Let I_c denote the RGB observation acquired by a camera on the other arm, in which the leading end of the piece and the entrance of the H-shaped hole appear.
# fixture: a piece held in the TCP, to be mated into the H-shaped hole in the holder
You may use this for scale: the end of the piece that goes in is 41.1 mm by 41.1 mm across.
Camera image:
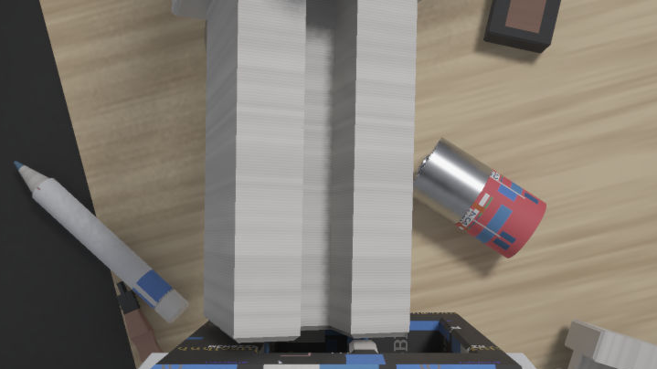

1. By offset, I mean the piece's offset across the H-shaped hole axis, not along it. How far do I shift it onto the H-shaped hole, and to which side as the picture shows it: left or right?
16 mm to the right
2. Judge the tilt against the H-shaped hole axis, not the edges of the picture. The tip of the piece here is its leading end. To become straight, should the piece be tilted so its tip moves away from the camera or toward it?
It should be tilted so its tip moves away from the camera.
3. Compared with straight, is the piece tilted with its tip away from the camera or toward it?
It's tilted with its tip toward the camera.
